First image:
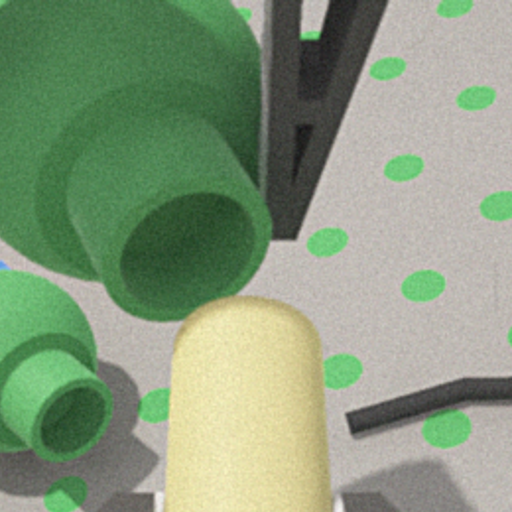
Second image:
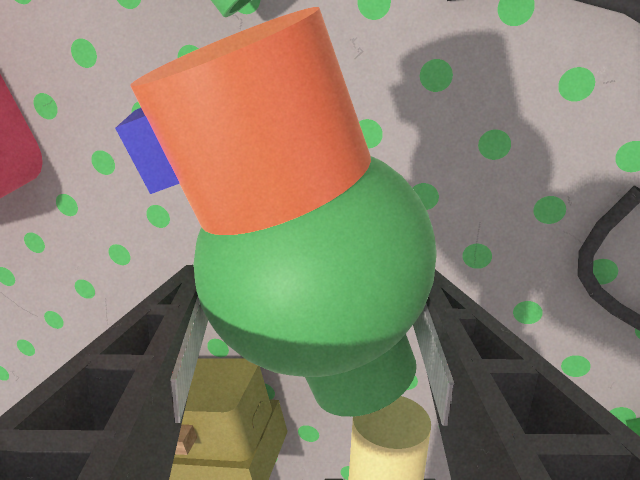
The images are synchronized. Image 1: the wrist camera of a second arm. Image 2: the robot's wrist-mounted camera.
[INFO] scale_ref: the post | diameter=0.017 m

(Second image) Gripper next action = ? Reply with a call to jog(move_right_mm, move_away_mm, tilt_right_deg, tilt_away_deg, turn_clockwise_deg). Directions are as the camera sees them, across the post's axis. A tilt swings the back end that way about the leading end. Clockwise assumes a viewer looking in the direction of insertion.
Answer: jog(6.4, 4.0, 22, 4, 0)
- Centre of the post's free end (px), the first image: (247, 351)
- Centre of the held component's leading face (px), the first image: (188, 253)
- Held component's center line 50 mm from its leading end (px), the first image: (68, 43)
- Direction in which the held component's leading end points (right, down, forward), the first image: [0.38, 0.72, -0.58]
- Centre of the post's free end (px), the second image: (391, 419)
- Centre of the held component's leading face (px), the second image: (364, 377)
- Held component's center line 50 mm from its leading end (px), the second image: (270, 154)
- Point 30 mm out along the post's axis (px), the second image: (404, 301)
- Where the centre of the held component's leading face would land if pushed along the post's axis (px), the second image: (360, 429)
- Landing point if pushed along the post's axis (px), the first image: (185, 332)

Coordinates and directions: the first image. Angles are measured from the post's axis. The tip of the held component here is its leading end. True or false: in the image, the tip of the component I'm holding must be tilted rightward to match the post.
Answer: False

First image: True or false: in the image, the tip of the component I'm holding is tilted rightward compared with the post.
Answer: True
